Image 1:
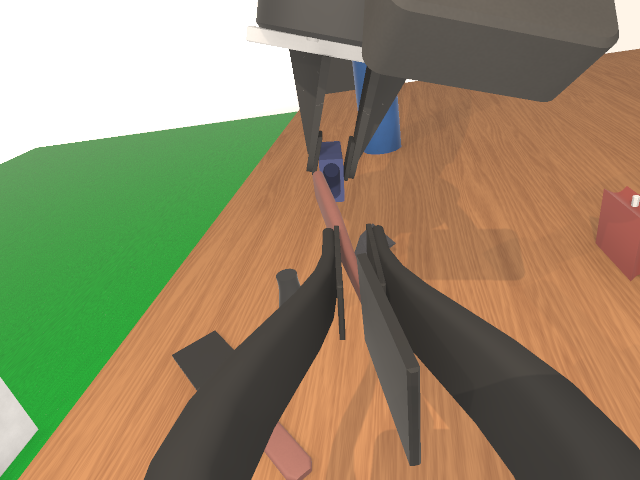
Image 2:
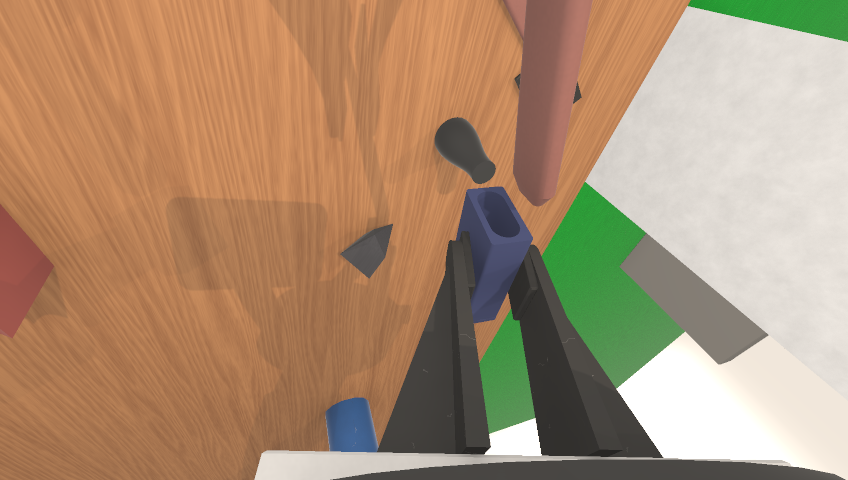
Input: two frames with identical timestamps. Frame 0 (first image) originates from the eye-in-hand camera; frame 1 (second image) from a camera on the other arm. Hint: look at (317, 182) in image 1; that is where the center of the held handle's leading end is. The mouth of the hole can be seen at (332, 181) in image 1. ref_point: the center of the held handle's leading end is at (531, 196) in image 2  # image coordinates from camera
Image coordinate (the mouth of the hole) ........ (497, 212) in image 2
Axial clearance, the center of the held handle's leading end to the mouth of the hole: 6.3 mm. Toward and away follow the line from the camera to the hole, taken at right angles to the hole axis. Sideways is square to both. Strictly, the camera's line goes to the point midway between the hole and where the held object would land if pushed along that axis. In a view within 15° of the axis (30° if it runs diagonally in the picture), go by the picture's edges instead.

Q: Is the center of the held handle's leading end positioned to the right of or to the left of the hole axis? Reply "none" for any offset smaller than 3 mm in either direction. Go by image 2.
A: right
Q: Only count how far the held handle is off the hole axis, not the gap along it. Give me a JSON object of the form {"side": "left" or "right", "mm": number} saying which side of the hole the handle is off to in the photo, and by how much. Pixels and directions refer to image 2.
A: {"side": "right", "mm": 6}
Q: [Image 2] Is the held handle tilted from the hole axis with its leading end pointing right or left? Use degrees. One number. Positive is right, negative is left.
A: 12
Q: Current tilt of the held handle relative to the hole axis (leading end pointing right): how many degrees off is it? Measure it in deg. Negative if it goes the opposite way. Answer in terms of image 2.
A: 12
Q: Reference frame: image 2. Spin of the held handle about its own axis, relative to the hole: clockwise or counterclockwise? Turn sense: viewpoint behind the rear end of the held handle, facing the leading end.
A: counterclockwise
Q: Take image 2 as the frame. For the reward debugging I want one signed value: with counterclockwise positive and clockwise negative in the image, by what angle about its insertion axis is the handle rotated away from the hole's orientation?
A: 4°
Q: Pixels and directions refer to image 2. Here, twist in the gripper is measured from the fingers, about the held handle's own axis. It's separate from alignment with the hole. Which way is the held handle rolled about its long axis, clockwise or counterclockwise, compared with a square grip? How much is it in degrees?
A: counterclockwise, 4°
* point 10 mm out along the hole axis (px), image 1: (332, 188)
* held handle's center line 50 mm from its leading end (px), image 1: (341, 240)
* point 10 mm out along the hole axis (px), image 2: (508, 180)
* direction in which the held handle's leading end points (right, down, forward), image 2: [0.11, 0.72, 0.69]
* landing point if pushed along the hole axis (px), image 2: (523, 215)
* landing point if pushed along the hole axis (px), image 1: (318, 178)
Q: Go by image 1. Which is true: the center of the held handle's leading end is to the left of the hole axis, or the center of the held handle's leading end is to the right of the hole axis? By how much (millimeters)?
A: left, 6 mm
